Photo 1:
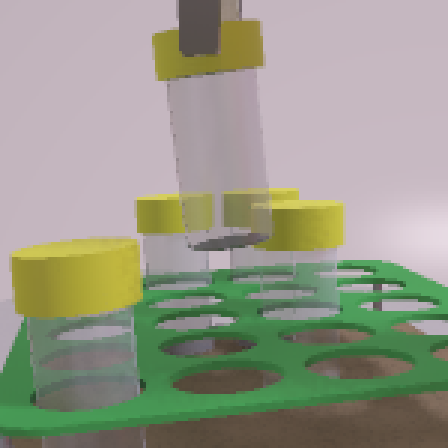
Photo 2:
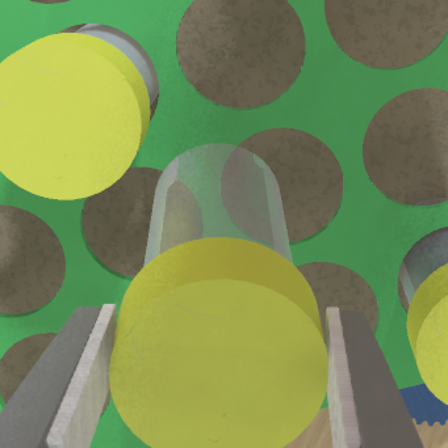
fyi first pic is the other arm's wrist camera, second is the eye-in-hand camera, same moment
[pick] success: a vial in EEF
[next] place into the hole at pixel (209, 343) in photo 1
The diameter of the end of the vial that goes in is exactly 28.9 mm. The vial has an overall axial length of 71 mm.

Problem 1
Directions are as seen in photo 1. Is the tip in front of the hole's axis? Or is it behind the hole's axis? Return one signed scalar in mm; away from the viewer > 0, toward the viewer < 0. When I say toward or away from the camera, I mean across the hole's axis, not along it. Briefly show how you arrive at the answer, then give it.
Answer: Photo 1: tip at [230, 242], hole at [209, 343]
Photo 2: tip at [217, 200], hole at [282, 188]
Let g be the gap along the axis, d the offset away from photo 1's camera, and s the offset to the right in photo 1
s ≈ 8.6 mm
In photo 1 it looks 32.9 mm out along the axis: 0.97 g + 0.24 d = 32.9
In photo 2 it looks -14.9 mm across the axis (right is positive): -0.99 d - 0.11 s = -14.9
Solving: g = 30.4 mm, d = 14.1 mm
Final answer: 14.1

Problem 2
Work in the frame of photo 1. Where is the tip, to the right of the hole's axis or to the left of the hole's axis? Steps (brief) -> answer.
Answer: Tip at [230, 242], hole at [209, 343]
Gap along the axis ≈ 30.4 mm
Pushed straight in, it lands at [234, 331]
Its miss has a component of 26.0 px to the right
Scale that way ≈ 3.02 px/mm
Offset = 26.0 / 3.02 = 8.6 mm
Final answer: right

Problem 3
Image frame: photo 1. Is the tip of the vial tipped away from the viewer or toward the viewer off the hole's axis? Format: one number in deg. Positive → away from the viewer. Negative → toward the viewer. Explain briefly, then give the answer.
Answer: If it were straight, the vial would be seen about 83° from end-on
It's seen about 80° from end-on
Its tail end leans 83 - 80 = 3° toward the viewer, so its tip points away from the viewer
Final answer: 3

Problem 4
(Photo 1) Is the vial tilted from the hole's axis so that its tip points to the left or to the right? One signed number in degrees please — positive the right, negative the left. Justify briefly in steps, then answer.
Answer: Tip at [230, 242]
50 mm back along its center line: [212, 91]
If it were straight, that would be at [227, 90]
The difference has a component of 15.1 px to the left
At about 3.11 px/mm, that's 15.1 / 3.11 = 4.9 mm
Its tail end leans asin(4.9 / 50) = 6° that way, so its tip points to the right
Final answer: 6
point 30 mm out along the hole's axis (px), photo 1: [204, 250]
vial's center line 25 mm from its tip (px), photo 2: [218, 248]
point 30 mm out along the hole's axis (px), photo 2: [283, 226]
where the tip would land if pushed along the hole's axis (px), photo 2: [224, 164]
